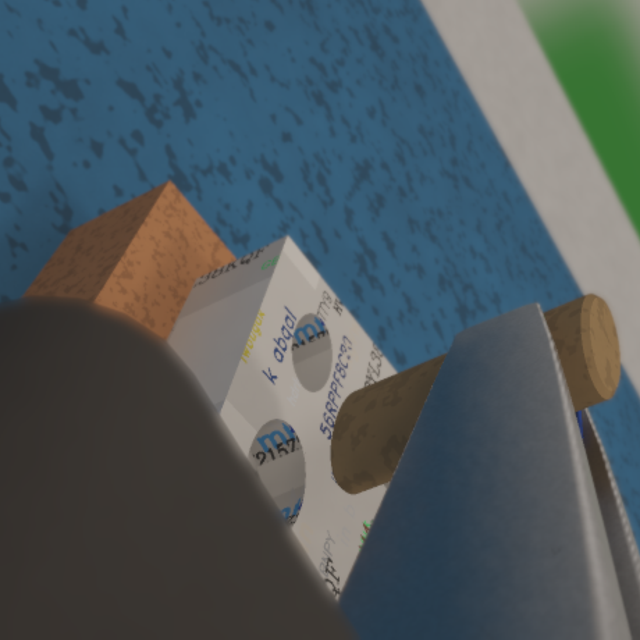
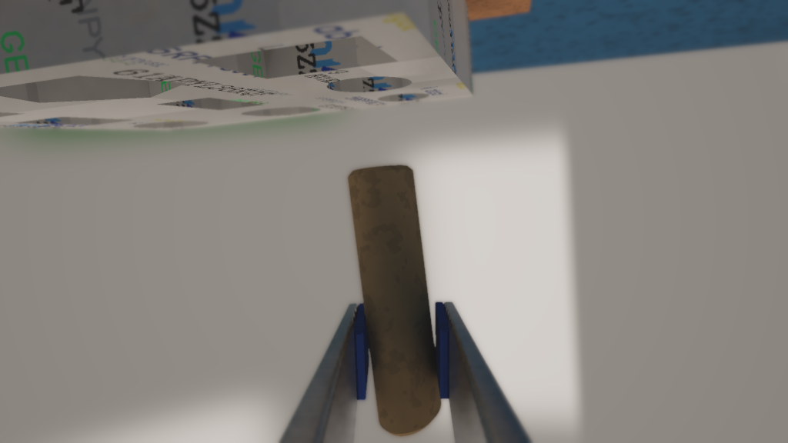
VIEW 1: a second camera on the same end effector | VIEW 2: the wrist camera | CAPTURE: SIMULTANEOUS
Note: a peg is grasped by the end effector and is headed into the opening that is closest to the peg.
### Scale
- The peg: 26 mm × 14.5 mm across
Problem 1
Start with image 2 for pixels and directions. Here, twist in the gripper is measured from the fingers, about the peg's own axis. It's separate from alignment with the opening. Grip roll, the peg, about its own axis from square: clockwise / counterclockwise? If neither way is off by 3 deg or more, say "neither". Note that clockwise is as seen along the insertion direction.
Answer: Counterclockwise

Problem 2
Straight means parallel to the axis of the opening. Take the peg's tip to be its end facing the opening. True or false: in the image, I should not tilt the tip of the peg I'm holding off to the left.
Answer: True

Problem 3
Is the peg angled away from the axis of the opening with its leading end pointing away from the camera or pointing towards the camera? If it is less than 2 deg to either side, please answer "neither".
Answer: Away

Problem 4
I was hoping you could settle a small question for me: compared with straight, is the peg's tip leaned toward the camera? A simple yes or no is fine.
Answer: No

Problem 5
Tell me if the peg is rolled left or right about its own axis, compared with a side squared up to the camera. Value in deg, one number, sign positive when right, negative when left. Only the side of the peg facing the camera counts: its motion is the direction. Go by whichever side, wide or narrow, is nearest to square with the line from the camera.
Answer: -13
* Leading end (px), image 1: [353, 441]
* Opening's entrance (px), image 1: [276, 476]
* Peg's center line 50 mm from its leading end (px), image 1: [567, 356]
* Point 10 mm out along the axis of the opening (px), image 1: [317, 460]
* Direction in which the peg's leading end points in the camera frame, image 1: [-0.87, 0.38, 0.31]
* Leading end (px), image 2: [380, 168]
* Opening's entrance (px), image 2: [370, 85]
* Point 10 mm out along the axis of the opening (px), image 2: [374, 130]
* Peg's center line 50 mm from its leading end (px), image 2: [407, 380]
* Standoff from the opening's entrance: 18.8 mm
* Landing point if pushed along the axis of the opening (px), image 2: [372, 85]
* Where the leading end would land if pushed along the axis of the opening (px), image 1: [276, 473]

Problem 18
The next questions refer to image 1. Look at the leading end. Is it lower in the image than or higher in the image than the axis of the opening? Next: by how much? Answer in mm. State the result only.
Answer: Higher, 0.6 mm

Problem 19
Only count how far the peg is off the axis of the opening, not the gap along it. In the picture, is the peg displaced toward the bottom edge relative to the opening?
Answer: No
